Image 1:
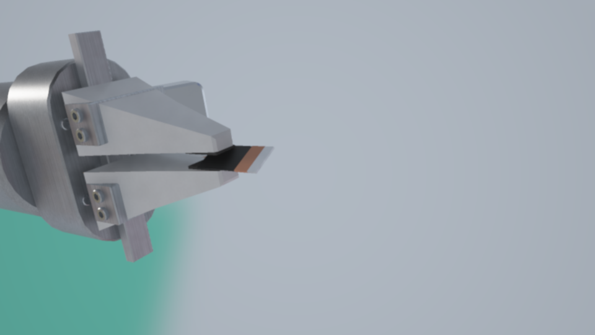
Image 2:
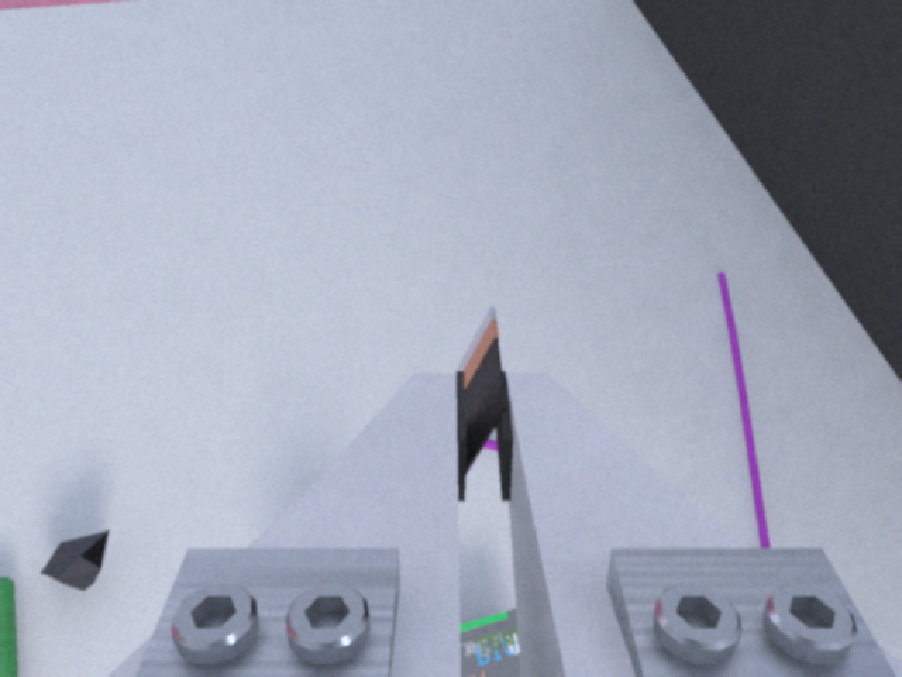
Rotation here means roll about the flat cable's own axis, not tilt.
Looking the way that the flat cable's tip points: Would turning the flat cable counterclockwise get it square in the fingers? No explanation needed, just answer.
Yes
